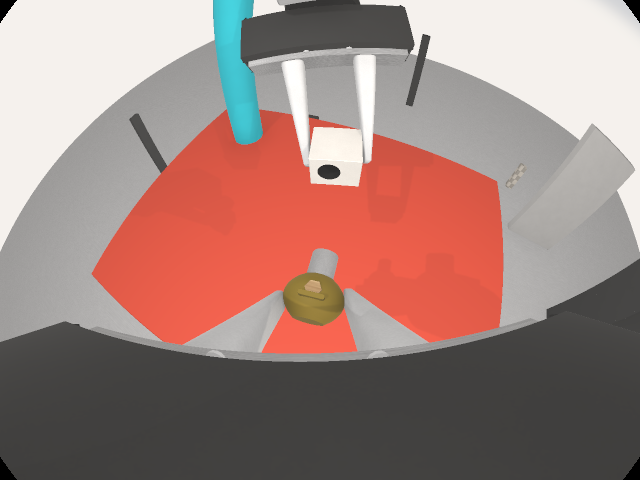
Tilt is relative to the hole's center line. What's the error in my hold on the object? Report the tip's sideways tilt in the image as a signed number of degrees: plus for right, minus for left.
9°
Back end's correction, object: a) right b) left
a
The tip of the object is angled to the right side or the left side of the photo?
It is angled to the right side.
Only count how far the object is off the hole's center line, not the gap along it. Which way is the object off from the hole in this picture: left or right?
right
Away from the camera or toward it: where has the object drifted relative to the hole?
Away from it
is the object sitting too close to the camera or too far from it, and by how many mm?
too far from the camera, 3.9 mm
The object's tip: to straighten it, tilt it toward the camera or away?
Toward, by 4°.
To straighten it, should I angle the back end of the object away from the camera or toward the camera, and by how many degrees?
Away from the camera, 4 degrees
